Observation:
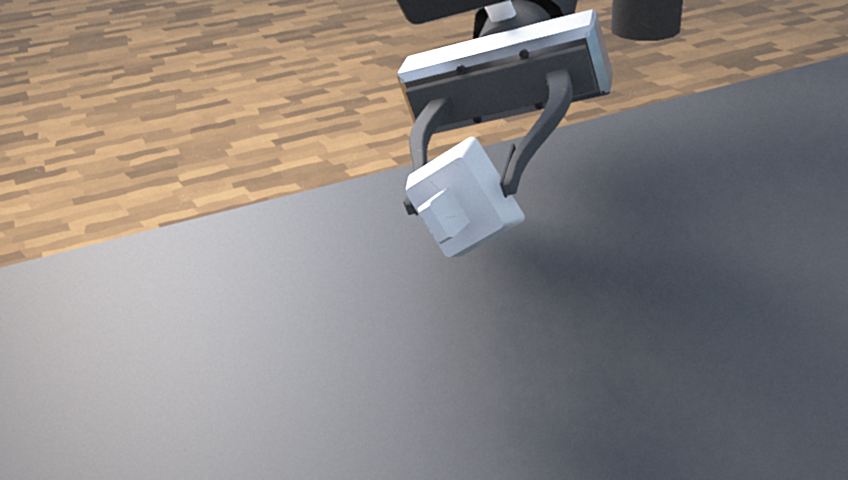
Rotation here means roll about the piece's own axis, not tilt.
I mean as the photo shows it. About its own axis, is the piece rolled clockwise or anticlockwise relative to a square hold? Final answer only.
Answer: Anticlockwise
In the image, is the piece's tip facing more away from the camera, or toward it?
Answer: Toward
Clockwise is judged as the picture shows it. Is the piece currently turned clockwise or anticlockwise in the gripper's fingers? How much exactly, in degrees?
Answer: Anticlockwise, 19 degrees
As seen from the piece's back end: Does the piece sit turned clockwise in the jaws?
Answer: Yes
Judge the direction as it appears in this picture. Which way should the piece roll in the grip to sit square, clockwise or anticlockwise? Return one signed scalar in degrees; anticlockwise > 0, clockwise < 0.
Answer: -19
